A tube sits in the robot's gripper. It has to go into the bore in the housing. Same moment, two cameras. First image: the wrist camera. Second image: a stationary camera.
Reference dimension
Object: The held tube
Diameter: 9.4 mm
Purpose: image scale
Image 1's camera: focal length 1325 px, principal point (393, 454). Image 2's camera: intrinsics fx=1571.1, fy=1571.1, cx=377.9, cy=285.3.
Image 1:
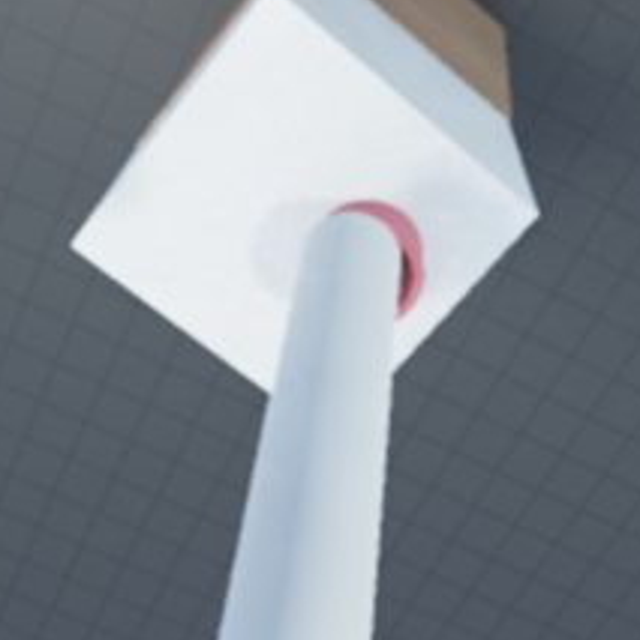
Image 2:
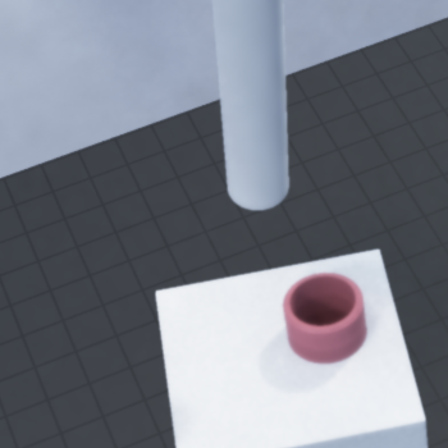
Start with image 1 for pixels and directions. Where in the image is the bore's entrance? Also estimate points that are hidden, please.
(366, 277)

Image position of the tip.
(350, 257)

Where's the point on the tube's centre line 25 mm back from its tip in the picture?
(329, 404)

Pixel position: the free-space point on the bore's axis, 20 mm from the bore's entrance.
(362, 345)

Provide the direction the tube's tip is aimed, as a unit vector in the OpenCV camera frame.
[0.04, -0.59, 0.81]

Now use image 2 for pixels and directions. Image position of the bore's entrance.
(322, 300)

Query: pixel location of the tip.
(258, 185)

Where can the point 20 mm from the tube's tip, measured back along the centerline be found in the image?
(253, 100)

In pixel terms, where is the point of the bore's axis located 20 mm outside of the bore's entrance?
(310, 214)

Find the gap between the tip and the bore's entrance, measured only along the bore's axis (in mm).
22

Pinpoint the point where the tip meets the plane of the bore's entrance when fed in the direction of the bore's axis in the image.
(274, 278)

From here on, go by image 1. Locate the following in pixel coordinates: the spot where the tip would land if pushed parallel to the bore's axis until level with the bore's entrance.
(356, 193)

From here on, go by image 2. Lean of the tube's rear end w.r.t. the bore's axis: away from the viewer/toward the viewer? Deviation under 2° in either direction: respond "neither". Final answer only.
Toward

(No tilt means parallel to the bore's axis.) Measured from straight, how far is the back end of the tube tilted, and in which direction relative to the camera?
8°, toward the camera

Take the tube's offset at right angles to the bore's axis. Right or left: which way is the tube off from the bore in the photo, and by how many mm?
Left, 7 mm

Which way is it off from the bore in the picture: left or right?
Left

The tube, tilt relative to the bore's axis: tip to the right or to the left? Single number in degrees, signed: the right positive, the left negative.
-4

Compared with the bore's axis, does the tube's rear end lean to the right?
Yes

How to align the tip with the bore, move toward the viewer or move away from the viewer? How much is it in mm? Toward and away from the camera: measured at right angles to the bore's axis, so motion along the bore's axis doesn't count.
6 mm toward

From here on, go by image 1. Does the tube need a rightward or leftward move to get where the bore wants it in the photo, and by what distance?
Rightward, 2 mm

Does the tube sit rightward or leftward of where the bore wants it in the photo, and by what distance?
Leftward, 2 mm
